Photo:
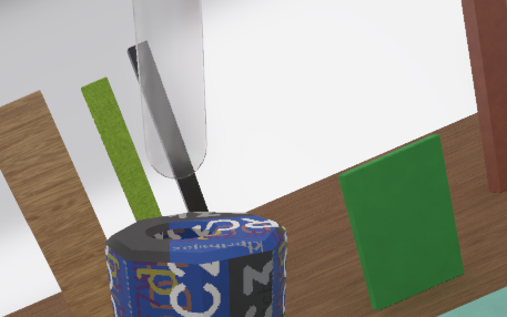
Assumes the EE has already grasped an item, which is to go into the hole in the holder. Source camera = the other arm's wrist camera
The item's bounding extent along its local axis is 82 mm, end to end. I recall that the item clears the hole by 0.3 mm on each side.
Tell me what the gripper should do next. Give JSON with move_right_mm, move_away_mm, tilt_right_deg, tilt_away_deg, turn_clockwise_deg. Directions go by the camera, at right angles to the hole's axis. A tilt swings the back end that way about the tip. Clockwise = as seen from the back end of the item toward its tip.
{"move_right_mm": 0.1, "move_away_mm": -0.1, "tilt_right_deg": 0, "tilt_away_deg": 0, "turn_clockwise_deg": 0}
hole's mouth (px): x=181, y=229
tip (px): x=178, y=178
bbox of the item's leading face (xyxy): [172, 177, 184, 179]
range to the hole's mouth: 10.0 cm
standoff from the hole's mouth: 9.7 mm
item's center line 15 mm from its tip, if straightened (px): x=172, y=89
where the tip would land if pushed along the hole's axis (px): x=181, y=229
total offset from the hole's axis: 0.1 mm
